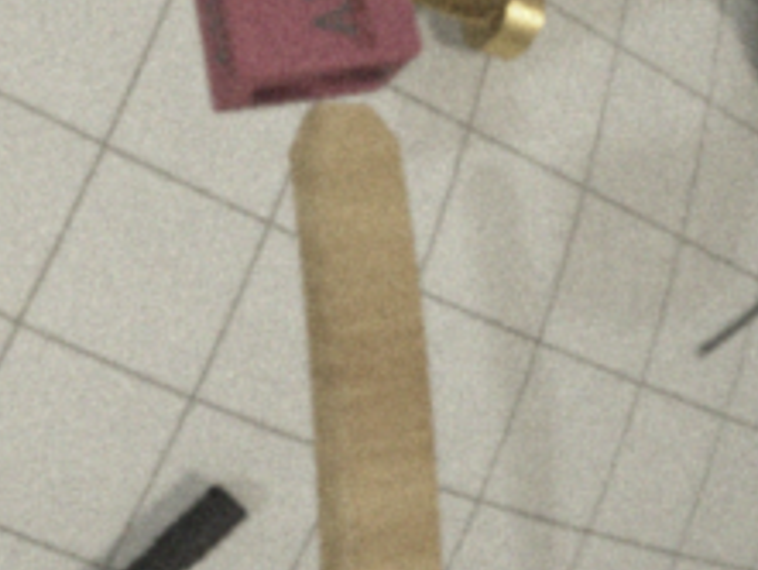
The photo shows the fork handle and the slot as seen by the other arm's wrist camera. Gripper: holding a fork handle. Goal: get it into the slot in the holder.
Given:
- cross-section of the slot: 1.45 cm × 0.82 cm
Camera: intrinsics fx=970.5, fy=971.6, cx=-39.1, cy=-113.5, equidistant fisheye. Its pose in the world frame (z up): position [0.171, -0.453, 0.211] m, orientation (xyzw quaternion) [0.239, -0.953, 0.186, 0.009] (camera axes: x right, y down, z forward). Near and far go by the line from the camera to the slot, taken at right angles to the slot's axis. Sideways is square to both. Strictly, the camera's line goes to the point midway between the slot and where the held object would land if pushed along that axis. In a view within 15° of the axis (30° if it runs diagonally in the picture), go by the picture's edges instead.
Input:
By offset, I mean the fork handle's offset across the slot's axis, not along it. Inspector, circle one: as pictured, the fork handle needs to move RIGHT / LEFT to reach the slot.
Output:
Left
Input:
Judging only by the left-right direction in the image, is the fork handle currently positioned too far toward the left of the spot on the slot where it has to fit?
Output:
No
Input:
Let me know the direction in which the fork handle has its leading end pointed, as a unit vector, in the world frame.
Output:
[0.42, -0.88, -0.20]
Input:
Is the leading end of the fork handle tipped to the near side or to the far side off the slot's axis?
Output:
far side
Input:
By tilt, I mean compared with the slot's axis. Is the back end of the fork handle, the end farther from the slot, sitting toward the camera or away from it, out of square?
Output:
Toward the camera
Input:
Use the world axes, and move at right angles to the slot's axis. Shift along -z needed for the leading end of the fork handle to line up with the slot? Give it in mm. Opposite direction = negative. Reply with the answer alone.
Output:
1.5
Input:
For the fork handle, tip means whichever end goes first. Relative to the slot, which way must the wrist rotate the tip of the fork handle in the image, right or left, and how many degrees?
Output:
Left, 3 degrees
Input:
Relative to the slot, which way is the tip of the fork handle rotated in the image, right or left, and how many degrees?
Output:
Right, 3 degrees
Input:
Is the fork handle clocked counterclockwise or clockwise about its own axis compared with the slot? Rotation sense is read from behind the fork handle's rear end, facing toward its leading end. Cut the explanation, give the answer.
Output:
clockwise
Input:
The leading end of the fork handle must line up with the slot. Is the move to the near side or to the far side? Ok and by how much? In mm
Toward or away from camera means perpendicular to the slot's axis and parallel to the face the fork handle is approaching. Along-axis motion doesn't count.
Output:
far side, 0.8 mm
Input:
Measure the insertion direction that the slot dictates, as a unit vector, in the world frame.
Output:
[0.49, -0.86, -0.16]
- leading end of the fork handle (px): x=339, y=109
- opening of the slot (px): x=316, y=85
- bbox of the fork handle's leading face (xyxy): [305, 102, 371, 115]
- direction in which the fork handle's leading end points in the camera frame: [0.00, -0.85, 0.53]
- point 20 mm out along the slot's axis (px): x=350, y=279
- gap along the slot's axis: 3.1 mm
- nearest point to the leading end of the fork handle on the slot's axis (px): x=321, y=114
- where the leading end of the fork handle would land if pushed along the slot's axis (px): x=333, y=79
